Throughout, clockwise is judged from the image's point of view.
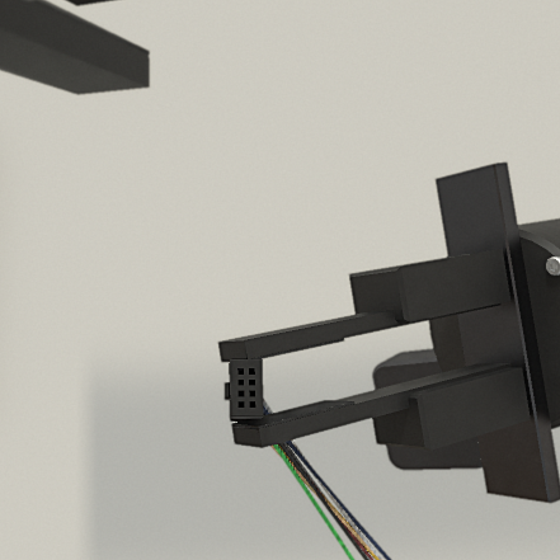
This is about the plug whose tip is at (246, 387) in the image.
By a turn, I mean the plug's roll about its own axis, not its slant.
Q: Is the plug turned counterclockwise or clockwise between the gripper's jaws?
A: Clockwise
